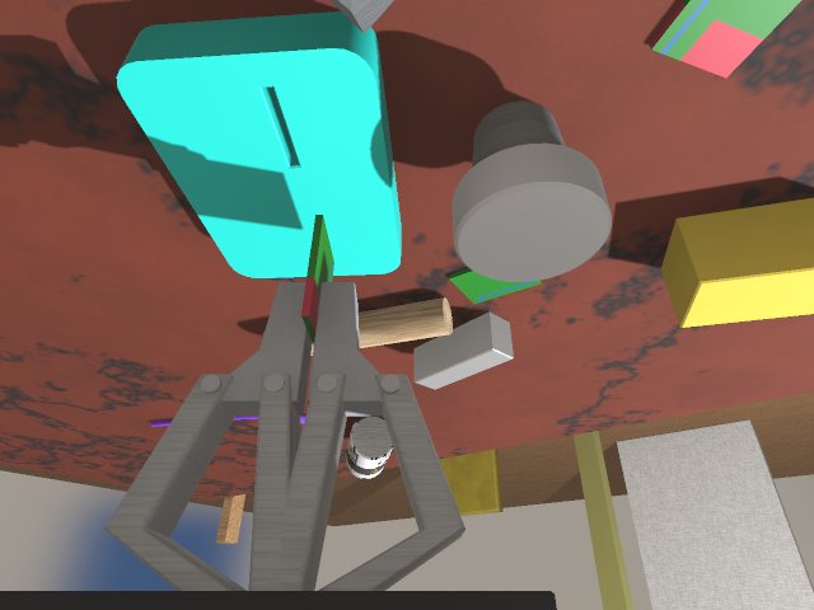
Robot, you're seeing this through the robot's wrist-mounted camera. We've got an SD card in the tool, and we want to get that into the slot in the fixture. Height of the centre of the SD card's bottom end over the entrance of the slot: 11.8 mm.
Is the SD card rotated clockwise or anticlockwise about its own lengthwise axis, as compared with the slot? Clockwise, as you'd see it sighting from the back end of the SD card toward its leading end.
Clockwise
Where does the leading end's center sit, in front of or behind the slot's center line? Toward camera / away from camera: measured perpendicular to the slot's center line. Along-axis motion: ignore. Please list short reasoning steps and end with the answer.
Leading end at (325, 239), slot at (281, 130)
Gap along the axis ≈ 11.8 mm
Pushed straight in, it lands at (329, 210)
Its miss has a component of 67.3 px away from the viewer
Scale that way ≈ 2.54 px/mm
Offset = 67.3 / 2.54 = 26.5 mm
Answer: Behind
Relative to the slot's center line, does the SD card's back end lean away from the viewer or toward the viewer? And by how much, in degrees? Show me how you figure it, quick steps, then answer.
If it were straight, the SD card would be seen about 51° from end-on
It's seen about 55° from end-on
Its back end leans 55 - 51 = 4° away from the viewer, so its leading end points toward the viewer
Answer: Away, 4 degrees
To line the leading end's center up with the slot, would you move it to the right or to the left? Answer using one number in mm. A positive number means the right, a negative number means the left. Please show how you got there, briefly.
Leading end at (325, 239), slot at (281, 130)
Gap along the axis ≈ 11.8 mm
Pushed straight in, it lands at (329, 210)
Its miss has a component of 59.5 px to the right
Scale that way ≈ 3.59 px/mm
Offset = 59.5 / 3.59 = 16.6 mm
Answer: -16.6
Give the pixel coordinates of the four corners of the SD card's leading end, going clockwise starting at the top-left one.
(315, 214), (323, 214), (334, 262), (328, 261)
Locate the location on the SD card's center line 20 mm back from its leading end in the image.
(318, 297)
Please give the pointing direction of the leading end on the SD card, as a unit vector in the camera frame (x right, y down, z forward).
[0.03, -0.88, 0.48]
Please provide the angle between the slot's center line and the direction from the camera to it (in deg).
41 degrees
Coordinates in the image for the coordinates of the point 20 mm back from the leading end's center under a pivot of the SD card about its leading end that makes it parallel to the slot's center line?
(318, 295)
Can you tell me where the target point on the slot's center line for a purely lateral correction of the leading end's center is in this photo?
(274, 162)
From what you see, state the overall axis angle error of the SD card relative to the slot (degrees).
3 degrees
